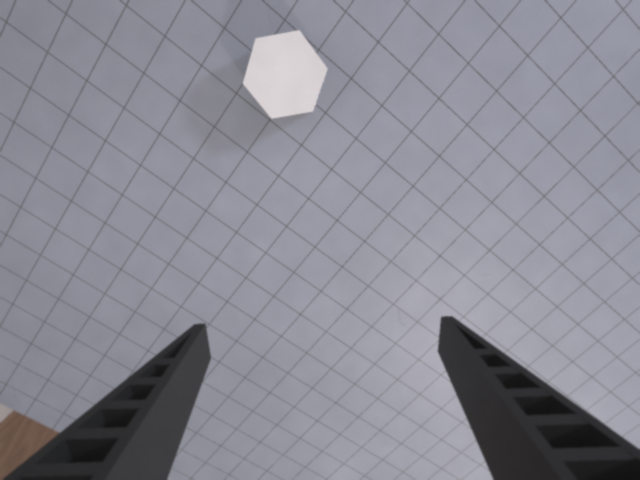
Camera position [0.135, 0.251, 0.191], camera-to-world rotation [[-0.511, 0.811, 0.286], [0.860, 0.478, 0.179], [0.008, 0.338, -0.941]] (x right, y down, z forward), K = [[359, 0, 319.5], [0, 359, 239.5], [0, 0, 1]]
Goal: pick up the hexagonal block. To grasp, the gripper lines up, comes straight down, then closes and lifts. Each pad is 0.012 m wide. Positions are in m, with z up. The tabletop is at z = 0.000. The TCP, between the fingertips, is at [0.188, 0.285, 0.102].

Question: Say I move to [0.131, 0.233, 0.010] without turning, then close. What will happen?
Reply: It's held firmly, and lifts cleanly.

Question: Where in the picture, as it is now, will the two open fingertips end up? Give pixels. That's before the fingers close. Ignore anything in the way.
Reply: [215, 83] and [362, 78]

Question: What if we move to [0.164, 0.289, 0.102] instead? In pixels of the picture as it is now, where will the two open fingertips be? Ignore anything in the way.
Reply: [262, 284] and [507, 276]

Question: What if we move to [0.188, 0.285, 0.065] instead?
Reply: [235, 284] and [409, 279]

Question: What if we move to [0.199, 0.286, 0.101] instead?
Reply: [199, 367] and [422, 360]

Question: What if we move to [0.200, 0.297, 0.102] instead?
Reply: [230, 386] and [449, 379]
